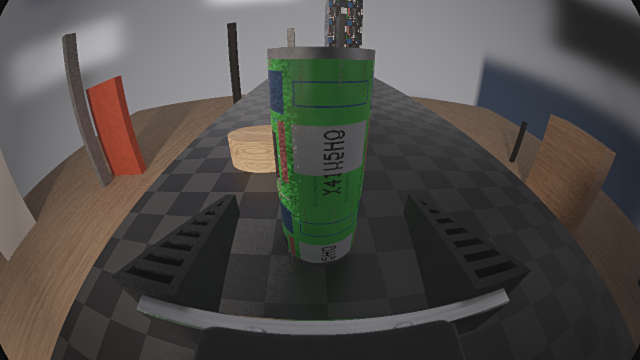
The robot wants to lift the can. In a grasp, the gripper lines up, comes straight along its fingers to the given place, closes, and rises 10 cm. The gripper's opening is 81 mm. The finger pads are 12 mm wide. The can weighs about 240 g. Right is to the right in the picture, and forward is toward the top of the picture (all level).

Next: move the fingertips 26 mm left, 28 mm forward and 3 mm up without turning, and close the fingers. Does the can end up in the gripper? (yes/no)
no
